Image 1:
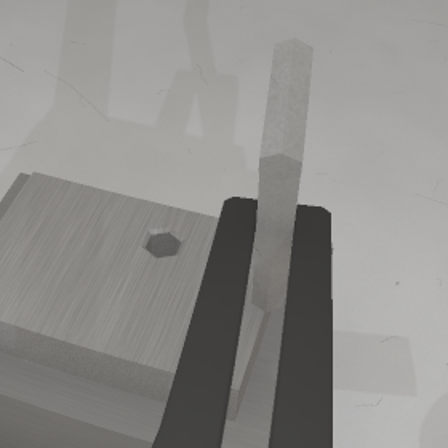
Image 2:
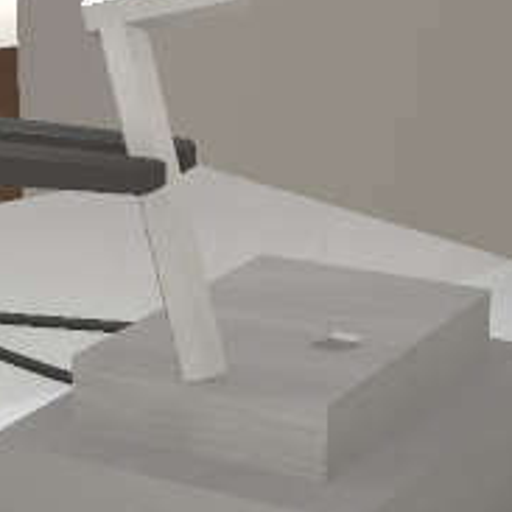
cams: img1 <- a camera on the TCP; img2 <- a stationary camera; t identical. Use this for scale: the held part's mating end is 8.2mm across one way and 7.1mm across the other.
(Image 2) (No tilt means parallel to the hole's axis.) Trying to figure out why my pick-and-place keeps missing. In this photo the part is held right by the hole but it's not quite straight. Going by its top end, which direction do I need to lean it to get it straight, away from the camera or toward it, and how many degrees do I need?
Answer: Toward the camera, 5°

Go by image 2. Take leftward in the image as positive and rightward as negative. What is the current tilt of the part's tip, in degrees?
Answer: -13°

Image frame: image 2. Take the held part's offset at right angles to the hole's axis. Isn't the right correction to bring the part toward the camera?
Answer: No

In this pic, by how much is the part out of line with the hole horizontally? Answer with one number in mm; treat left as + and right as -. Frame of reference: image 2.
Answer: +21 mm

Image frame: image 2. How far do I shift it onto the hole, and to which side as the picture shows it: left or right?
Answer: 21 mm to the right
